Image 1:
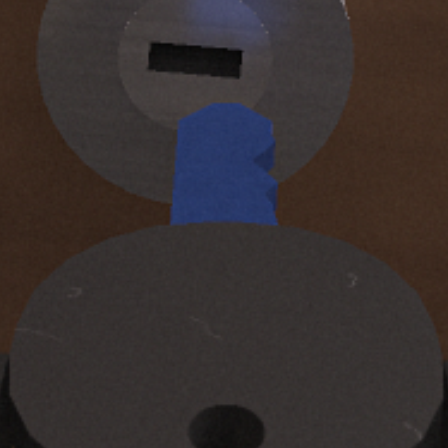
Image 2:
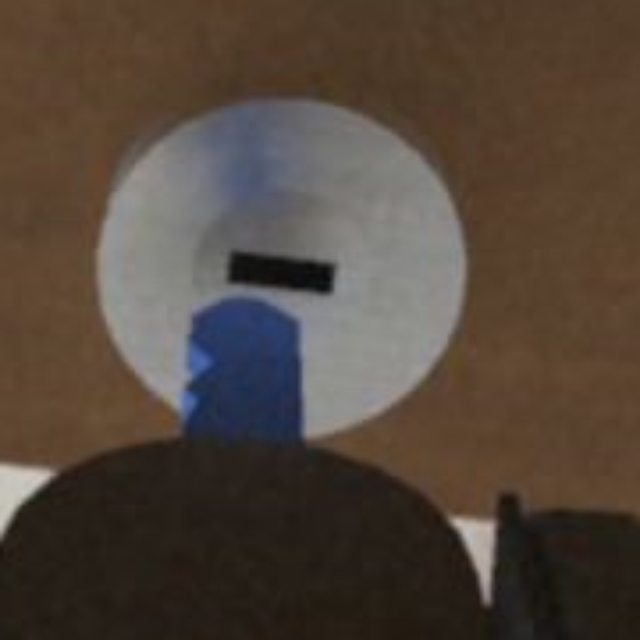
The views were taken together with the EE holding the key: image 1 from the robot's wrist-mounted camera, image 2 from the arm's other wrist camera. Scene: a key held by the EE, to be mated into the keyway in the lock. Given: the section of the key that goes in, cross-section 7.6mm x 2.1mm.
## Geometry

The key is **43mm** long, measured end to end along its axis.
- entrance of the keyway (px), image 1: (195, 60)
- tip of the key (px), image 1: (226, 115)
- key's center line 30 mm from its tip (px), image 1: (226, 358)
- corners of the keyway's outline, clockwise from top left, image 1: (150, 41), (242, 49), (239, 78), (147, 70)
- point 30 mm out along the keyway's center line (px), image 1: (178, 243)
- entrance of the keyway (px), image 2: (281, 272)
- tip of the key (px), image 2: (244, 311)
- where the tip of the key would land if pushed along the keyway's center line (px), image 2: (244, 255)
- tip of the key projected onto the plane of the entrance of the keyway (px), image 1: (227, 74)

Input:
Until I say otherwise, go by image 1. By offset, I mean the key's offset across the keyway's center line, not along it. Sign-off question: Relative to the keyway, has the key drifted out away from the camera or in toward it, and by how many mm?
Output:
Out away from the camera, 1.2 mm

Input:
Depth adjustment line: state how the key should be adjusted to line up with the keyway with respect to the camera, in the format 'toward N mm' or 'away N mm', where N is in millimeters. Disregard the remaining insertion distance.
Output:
toward 1.2 mm

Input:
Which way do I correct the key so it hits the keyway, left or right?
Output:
left

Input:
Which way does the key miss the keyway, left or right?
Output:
right

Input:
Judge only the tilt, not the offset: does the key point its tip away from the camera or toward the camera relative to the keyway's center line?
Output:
toward

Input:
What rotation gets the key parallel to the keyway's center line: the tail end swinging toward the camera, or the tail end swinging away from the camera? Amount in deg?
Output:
toward, 2°

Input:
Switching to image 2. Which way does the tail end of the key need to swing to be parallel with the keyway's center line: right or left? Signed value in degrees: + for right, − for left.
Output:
0
